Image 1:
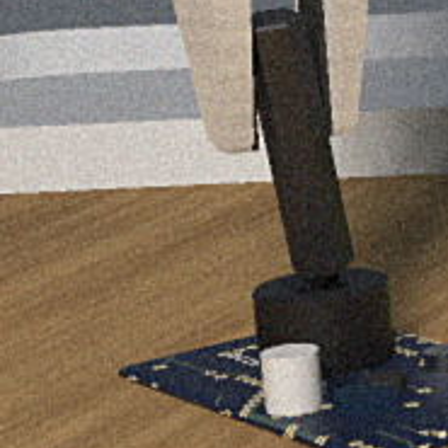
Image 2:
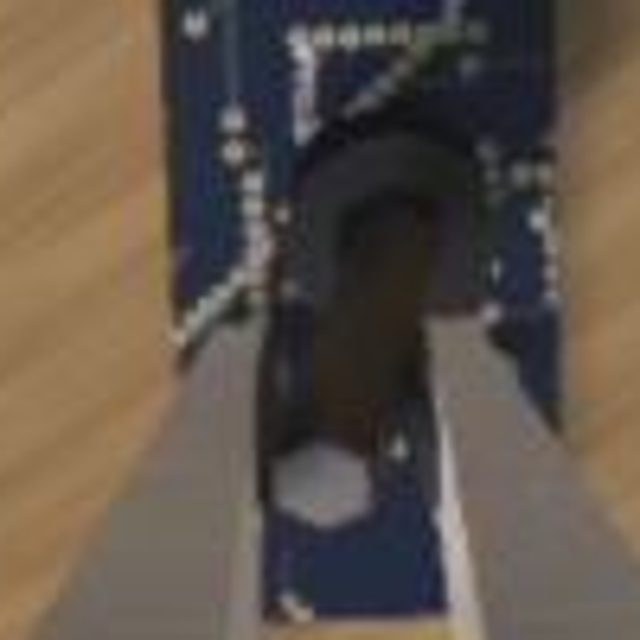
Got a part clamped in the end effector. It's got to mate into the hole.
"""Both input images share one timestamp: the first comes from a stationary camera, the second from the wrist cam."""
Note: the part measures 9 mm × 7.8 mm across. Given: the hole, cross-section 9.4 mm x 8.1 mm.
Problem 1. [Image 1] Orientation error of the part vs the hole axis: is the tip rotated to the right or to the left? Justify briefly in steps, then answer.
Tip at (324, 267)
30 mm back along its center line: (284, 81)
If it were straight, that would be at (305, 67)
The difference has a component of 22.2 px to the left
At about 7.2 px/mm, that's 22.2 / 7.2 = 3.1 mm
Its back end leans asin(3.1 / 30) = 6° that way, so its tip points to the right
So: Right
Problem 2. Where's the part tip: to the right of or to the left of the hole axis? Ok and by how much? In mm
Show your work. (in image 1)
Tip at (324, 267), hole at (320, 283)
Gap along the axis ≈ 2.2 mm
Pushed straight in, it lands at (326, 282)
Its miss has a component of 5.8 px to the right
Scale that way ≈ 7.03 px/mm
Offset = 5.8 / 7.03 = 0.8 mm
So: Right, 0.8 mm
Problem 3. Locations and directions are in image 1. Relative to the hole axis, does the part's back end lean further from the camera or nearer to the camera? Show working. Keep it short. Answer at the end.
If it were straight, the part would be seen about 77° from end-on
It's seen about 65° from end-on
Its back end leans 77 - 65 = 12° nearer to the camera, so its tip points further from the camera
So: Nearer
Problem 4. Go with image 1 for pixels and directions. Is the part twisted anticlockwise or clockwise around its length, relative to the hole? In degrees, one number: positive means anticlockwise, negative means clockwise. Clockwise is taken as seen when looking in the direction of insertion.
0
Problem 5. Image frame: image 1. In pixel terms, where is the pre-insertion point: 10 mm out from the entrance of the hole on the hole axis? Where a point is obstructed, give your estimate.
(314, 217)
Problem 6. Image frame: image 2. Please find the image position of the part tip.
(403, 247)
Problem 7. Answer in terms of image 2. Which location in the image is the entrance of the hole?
(392, 239)
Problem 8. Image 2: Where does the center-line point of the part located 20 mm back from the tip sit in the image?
(366, 355)
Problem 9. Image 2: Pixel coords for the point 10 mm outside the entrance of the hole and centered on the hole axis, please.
(396, 275)
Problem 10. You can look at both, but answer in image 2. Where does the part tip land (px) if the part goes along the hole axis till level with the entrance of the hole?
(402, 240)
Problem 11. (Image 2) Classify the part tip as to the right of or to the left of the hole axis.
Right
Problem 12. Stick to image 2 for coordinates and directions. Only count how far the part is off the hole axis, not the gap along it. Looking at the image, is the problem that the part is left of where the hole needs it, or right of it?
It's right of it.
